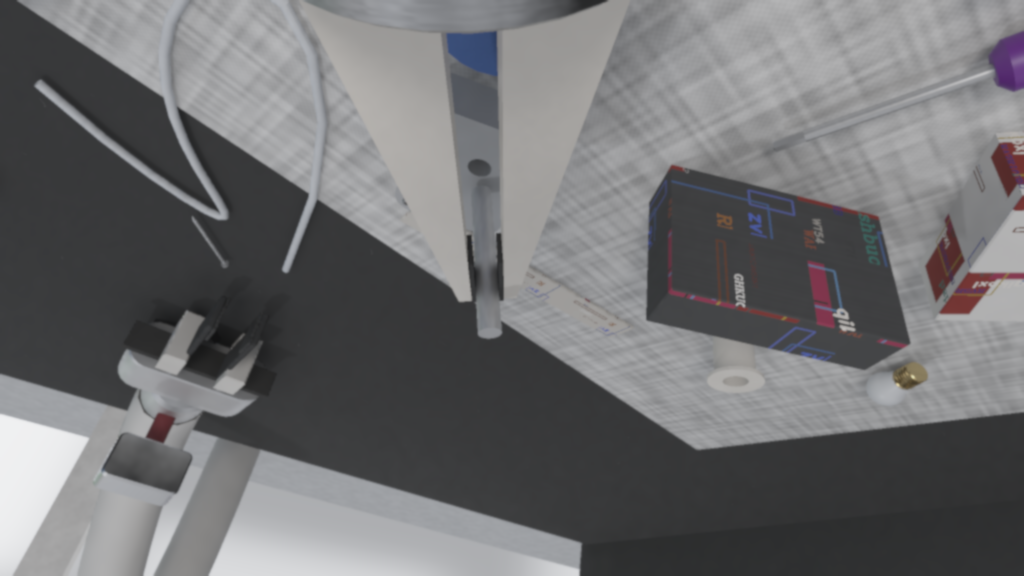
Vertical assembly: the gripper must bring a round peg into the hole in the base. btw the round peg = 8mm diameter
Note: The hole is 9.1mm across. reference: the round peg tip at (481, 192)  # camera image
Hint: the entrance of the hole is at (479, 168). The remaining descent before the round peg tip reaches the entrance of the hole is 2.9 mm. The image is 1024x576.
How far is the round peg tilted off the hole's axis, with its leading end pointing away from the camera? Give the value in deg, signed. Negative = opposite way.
-0.3
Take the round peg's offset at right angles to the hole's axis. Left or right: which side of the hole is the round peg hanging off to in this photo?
right
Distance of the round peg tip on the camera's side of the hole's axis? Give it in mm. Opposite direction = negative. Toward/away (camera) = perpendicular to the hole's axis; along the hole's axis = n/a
-9.8
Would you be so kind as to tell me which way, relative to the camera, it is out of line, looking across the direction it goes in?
Away from the camera
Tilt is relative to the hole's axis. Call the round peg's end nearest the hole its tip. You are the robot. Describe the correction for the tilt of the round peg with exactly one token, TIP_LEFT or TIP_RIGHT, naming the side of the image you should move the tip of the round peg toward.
TIP_RIGHT
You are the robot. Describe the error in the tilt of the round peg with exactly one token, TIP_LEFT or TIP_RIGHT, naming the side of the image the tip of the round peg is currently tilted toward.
TIP_LEFT
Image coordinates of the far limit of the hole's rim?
(477, 176)
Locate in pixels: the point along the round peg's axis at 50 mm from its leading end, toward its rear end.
(488, 305)
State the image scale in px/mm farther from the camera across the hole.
1.9
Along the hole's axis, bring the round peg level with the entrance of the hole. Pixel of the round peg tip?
(482, 186)
